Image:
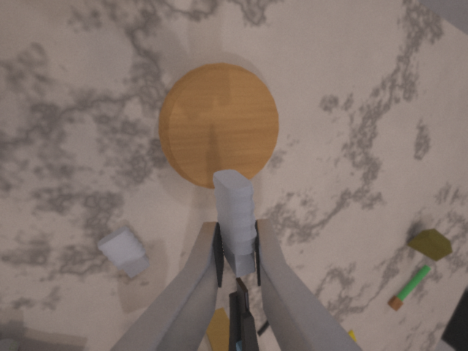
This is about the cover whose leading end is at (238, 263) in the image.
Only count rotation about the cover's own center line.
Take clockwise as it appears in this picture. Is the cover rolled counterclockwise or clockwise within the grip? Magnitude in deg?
counterclockwise, 22°
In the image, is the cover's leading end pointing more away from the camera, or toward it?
away
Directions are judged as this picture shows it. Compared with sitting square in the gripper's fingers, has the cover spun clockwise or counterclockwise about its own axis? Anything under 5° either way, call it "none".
counterclockwise
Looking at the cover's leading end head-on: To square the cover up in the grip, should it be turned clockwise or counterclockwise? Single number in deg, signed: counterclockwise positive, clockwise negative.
22
